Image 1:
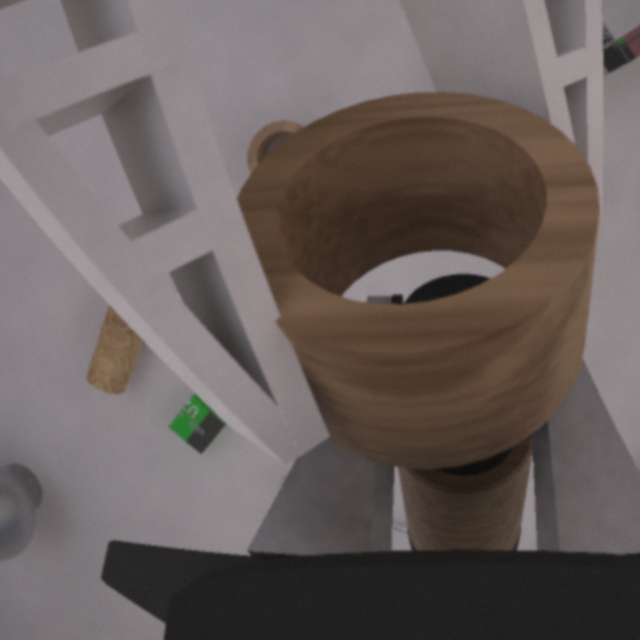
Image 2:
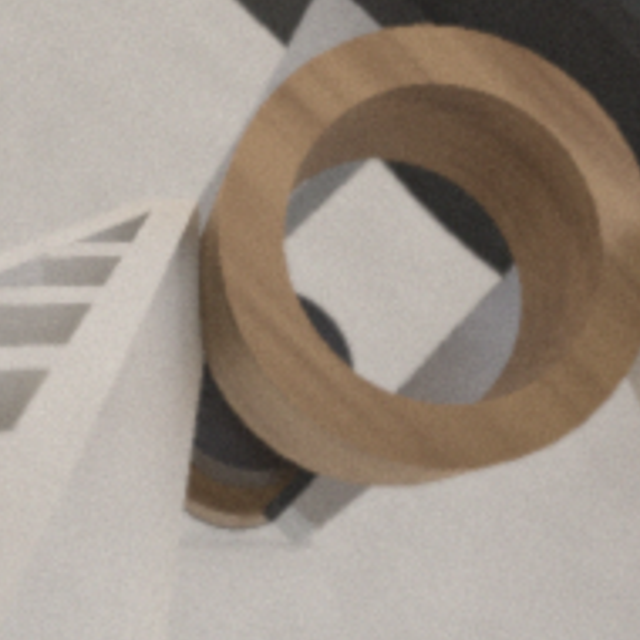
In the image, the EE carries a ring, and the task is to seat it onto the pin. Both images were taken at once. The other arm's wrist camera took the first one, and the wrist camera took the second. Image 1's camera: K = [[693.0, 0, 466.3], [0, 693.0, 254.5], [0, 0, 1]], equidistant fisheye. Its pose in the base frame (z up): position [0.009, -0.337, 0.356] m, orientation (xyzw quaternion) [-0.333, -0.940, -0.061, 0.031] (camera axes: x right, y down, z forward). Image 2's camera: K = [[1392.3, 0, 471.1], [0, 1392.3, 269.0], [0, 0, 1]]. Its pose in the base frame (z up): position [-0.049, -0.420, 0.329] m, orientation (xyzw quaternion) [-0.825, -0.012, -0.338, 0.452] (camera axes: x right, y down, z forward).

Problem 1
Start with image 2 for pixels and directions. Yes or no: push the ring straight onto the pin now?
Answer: No. Tilt the ring's back end 5 deg to the left, pivoting on its leading end. Move the ring 11.0 mm to the left and 6.6 mm toward the bottom of the picture. Then slide it straight on.
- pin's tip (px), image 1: (463, 319)
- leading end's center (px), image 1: (432, 331)
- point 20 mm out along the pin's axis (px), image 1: (463, 211)
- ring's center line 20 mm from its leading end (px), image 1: (411, 208)
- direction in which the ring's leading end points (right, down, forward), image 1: [0.06, 0.68, 0.73]
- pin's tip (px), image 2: (261, 377)
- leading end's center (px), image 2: (388, 293)
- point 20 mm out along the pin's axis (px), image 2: (271, 345)
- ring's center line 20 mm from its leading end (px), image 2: (443, 244)
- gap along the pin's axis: 11.7 mm
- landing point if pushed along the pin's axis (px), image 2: (373, 315)
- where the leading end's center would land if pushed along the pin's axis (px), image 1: (435, 389)
